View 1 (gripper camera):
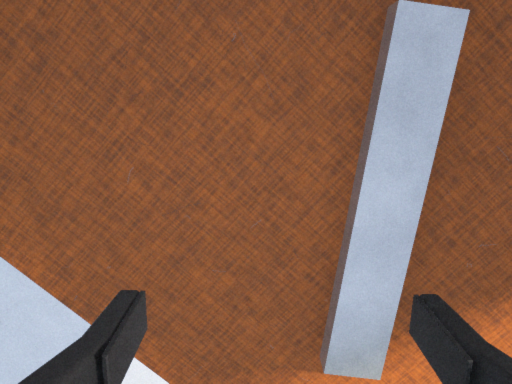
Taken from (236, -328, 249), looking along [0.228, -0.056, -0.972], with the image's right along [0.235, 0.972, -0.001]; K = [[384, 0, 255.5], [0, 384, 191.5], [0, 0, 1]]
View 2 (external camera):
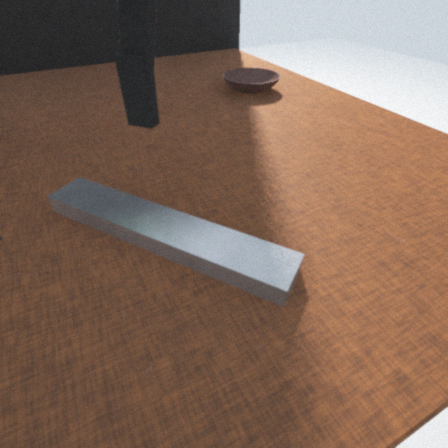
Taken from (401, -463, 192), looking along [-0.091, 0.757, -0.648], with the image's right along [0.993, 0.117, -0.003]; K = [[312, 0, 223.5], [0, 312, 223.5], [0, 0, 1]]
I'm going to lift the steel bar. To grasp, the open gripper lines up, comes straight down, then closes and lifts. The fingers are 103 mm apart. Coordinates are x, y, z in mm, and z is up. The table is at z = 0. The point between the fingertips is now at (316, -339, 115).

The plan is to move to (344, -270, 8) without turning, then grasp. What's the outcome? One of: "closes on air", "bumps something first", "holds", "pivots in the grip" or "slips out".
pivots in the grip

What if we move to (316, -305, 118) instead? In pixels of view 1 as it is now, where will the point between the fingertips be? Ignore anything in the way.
(366, 296)

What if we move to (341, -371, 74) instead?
(224, 324)

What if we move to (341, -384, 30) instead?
(209, 289)
